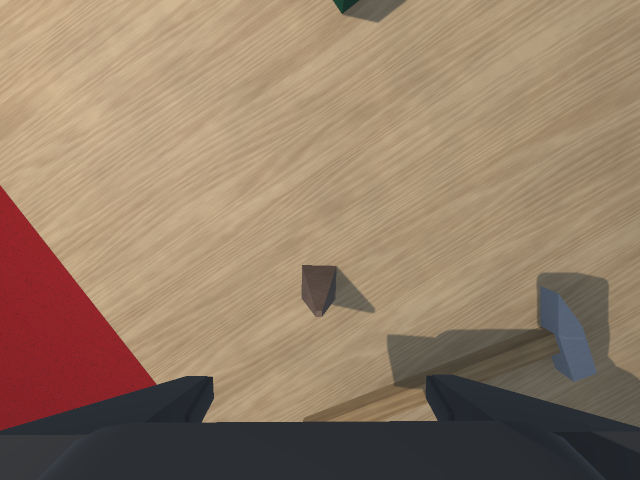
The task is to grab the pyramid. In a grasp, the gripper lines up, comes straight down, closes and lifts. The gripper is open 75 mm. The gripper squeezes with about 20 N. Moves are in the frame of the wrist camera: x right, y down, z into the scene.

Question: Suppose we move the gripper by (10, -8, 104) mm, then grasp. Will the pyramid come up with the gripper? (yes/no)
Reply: yes

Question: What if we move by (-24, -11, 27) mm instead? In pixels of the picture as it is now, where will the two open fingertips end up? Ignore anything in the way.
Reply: (181, 334) and (351, 333)

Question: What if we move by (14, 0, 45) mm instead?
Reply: (272, 343) and (422, 342)

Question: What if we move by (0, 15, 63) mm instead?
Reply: (252, 360) and (386, 359)

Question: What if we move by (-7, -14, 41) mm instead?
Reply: (227, 317) and (381, 316)

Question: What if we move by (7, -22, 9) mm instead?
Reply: (238, 319) and (434, 318)

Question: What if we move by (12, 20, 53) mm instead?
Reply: (271, 377) and (414, 376)

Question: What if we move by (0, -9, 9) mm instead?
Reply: (222, 352) and (417, 351)

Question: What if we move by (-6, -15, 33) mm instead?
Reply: (224, 320) and (388, 319)
